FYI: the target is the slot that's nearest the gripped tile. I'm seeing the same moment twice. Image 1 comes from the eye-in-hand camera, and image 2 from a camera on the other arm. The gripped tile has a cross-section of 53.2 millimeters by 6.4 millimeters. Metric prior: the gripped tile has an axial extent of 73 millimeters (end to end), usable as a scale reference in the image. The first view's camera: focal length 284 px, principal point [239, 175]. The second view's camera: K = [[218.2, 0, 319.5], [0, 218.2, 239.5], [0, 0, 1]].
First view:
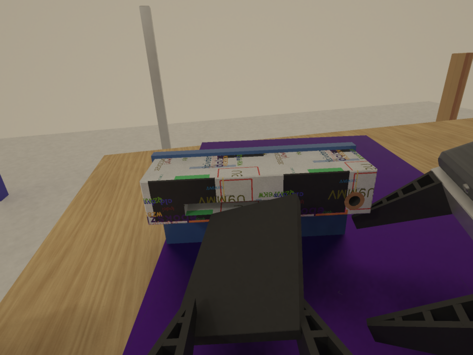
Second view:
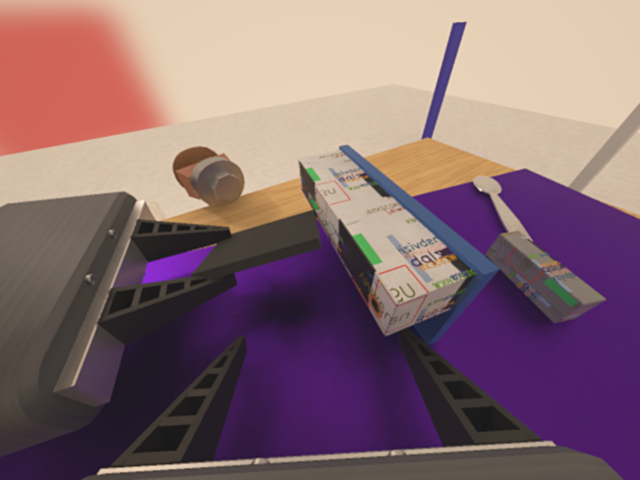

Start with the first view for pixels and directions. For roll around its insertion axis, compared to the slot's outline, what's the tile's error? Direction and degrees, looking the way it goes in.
Counterclockwise 21°
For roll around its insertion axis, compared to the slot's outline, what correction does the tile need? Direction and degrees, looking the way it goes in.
Clockwise 21°
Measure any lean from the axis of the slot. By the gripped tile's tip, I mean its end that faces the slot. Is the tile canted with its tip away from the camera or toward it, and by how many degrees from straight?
Tip toward the camera, 11°
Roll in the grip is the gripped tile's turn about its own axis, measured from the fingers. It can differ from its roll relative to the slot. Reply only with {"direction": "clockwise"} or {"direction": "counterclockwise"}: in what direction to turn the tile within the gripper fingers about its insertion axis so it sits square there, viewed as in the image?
{"direction": "clockwise"}
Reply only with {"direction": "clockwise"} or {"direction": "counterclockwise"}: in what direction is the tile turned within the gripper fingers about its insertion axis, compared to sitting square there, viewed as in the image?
{"direction": "counterclockwise"}
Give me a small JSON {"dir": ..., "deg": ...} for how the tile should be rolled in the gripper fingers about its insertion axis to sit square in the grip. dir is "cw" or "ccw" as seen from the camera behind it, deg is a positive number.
{"dir": "cw", "deg": 22}
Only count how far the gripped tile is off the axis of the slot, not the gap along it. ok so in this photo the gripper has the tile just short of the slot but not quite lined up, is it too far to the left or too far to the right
too far to the right
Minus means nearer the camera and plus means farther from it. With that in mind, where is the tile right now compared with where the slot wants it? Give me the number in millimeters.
-2.7 mm
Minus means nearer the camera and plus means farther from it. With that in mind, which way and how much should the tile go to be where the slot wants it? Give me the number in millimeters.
+2.7 mm
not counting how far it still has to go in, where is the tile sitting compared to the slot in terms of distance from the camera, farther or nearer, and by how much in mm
nearer, 2.7 mm
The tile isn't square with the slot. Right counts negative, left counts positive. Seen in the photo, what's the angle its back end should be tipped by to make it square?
-11°
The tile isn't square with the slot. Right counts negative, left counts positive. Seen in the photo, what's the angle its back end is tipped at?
11°
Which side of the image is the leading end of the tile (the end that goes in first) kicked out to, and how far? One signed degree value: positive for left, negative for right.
-11°
